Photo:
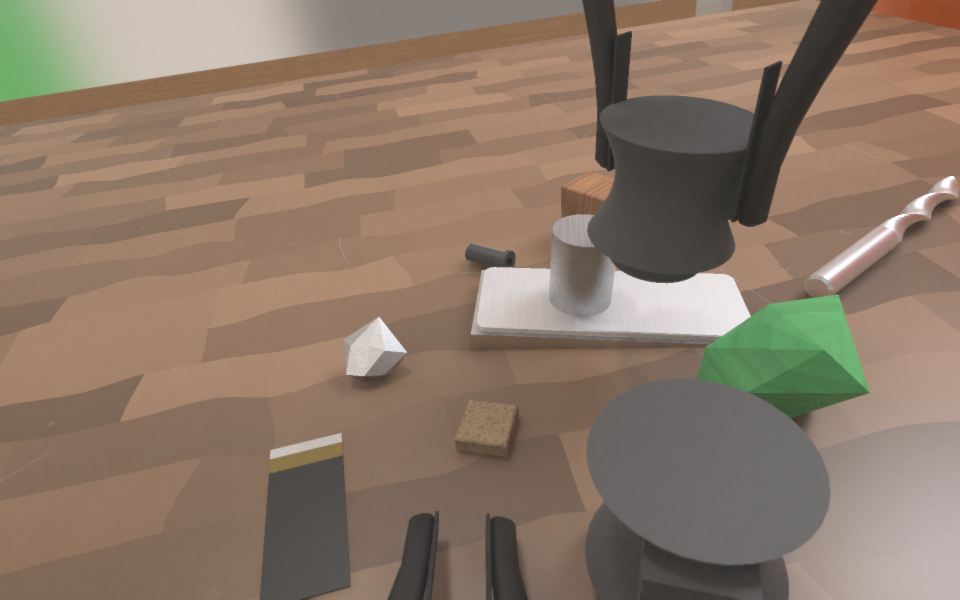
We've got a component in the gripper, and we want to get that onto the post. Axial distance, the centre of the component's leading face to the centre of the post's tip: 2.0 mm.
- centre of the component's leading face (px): [654, 257]
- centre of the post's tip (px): [586, 229]
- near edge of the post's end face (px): [582, 246]
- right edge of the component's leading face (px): [701, 263]
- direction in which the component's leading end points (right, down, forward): [0.02, 0.80, 0.60]
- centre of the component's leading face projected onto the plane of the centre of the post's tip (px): [653, 262]
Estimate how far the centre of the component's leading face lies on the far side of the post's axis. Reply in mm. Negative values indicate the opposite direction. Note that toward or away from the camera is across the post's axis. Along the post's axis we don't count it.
-17.9
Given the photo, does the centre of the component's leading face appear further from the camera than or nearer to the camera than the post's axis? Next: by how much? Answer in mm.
17.9 mm nearer
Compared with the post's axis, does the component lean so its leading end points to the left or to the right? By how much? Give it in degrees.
1° left
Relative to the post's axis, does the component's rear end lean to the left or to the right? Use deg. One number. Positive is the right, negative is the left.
+1
